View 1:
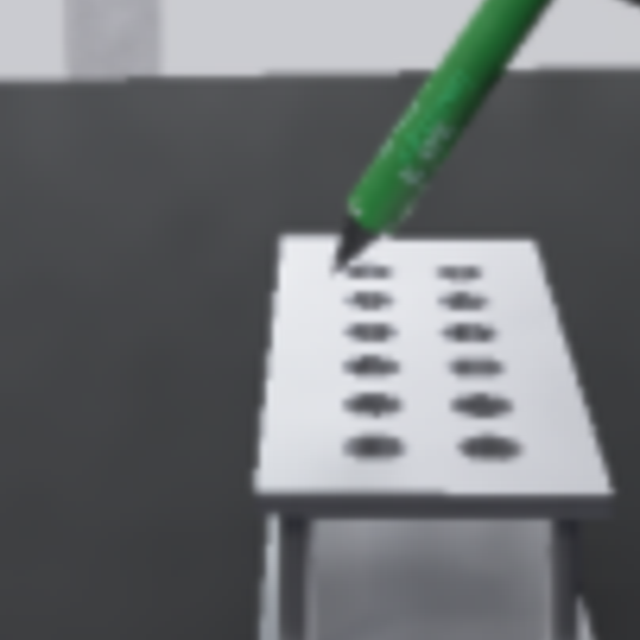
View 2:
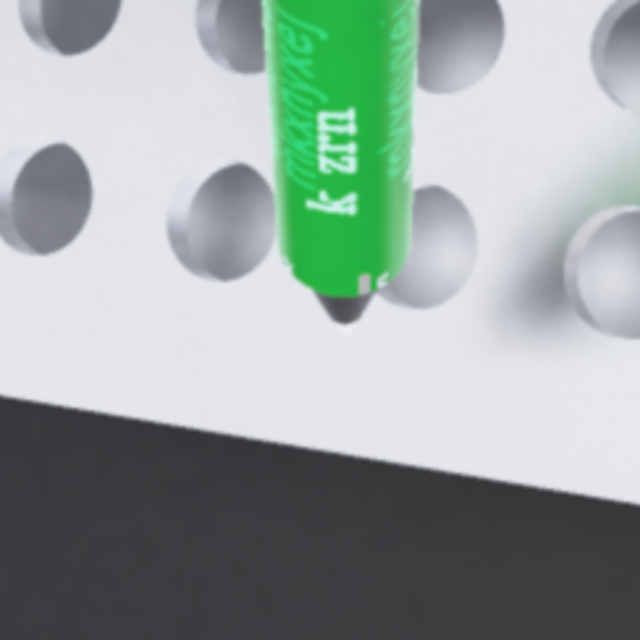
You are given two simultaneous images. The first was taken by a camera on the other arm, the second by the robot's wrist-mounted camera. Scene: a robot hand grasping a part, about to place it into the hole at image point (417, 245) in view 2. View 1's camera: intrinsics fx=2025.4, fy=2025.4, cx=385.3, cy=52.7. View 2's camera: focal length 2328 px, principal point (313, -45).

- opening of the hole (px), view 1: (371, 366)
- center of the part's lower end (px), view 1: (331, 274)
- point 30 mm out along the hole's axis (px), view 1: (374, 182)
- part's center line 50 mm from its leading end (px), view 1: (499, 28)
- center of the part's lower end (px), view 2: (345, 329)
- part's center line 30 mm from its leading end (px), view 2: (342, 90)
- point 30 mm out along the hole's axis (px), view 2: (256, 218)
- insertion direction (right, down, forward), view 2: [0.38, 0.17, 0.91]
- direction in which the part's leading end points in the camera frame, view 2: [0.02, 0.60, 0.80]
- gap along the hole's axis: 15.4 mm
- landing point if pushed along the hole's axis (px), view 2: (421, 335)
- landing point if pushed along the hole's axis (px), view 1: (330, 368)
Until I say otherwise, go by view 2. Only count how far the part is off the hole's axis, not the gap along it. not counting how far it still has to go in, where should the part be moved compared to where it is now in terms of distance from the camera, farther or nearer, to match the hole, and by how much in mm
farther, 1.1 mm
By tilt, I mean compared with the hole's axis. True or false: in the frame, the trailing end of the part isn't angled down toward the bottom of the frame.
True
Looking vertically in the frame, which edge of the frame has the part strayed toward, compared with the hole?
The bottom edge
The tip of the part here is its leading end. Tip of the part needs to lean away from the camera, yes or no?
No
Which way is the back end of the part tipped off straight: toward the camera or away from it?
The back end is tipped toward the camera.
